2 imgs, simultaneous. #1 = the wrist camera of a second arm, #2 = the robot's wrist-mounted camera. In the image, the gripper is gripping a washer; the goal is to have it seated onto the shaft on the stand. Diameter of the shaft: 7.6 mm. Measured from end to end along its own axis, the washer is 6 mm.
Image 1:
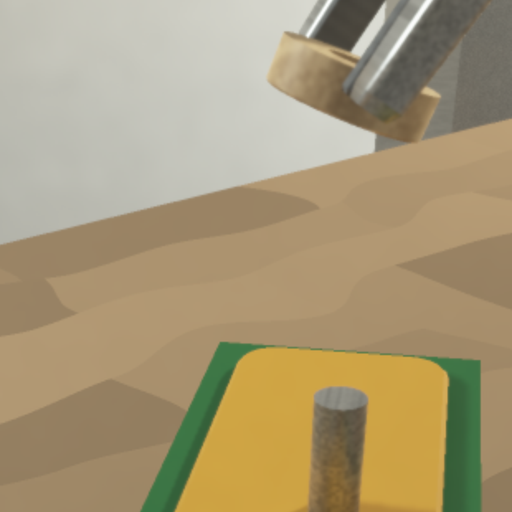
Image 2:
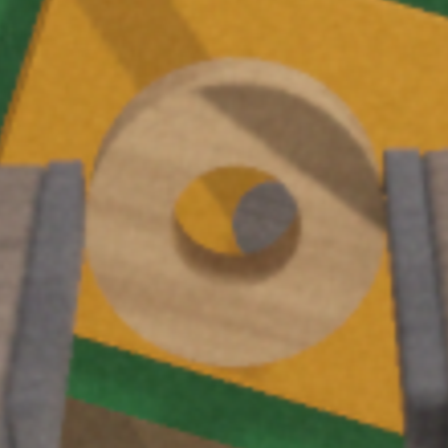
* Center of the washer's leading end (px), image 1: [342, 110]
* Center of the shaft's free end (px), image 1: [340, 397]
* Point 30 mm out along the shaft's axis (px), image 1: [355, 183]
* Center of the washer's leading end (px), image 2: [236, 195]
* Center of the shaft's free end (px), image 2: [276, 224]
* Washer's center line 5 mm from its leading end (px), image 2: [235, 223]
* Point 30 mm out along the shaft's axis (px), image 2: [273, 232]
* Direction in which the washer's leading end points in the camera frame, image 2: [-0.04, -0.22, 0.98]
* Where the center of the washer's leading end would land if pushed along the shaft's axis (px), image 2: [247, 192]
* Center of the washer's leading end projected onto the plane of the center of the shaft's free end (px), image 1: [324, 406]
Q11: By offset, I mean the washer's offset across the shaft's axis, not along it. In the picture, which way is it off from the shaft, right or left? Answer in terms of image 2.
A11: left
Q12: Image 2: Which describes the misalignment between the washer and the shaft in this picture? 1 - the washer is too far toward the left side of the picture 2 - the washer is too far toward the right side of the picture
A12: 1
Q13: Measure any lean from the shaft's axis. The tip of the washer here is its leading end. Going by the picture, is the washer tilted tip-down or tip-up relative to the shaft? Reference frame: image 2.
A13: tip-up
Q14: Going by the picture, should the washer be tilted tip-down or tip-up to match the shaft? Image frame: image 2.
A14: tip-down
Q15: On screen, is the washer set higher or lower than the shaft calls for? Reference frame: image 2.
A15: higher
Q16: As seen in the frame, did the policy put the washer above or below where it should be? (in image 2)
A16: Above
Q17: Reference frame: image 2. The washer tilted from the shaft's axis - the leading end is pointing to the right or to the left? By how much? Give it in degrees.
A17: Left, 1 degree
